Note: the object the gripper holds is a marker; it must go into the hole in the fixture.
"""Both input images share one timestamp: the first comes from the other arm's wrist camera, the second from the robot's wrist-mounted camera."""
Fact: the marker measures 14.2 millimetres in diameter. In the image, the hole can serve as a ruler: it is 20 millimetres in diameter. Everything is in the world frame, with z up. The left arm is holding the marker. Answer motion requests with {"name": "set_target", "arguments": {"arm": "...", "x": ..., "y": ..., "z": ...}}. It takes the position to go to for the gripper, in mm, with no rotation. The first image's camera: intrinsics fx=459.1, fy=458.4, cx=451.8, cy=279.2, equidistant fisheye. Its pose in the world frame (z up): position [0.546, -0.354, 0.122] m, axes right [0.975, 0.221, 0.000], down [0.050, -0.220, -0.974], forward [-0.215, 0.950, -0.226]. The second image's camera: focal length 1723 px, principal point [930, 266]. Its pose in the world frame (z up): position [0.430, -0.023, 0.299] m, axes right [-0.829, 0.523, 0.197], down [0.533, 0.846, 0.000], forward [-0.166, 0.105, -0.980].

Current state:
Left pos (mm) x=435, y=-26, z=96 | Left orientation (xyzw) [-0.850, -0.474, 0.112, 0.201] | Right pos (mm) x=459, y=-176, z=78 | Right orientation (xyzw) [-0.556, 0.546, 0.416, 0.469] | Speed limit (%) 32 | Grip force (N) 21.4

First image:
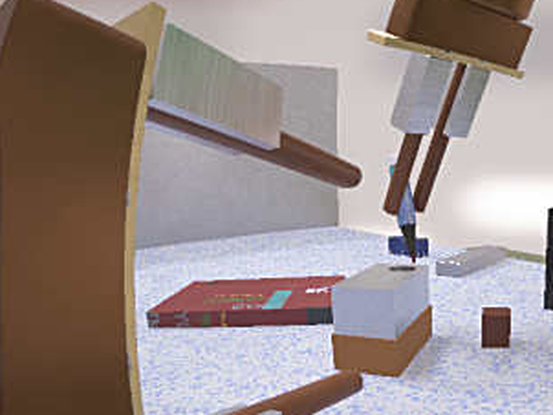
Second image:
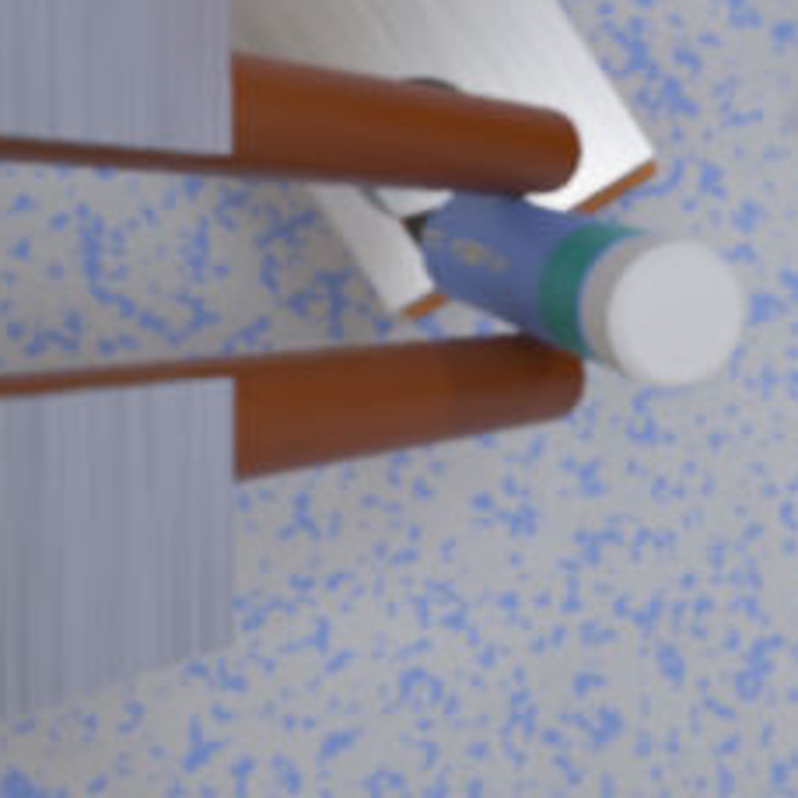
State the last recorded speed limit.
32%
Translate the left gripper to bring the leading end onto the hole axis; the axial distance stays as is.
{"name": "set_target", "arguments": {"arm": "left", "x": 428, "y": -33, "z": 96}}
